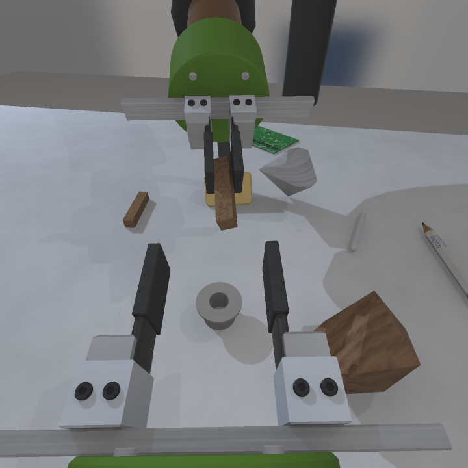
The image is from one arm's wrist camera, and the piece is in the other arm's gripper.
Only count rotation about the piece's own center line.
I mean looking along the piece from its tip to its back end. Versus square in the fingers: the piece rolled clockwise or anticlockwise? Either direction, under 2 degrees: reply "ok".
Anticlockwise
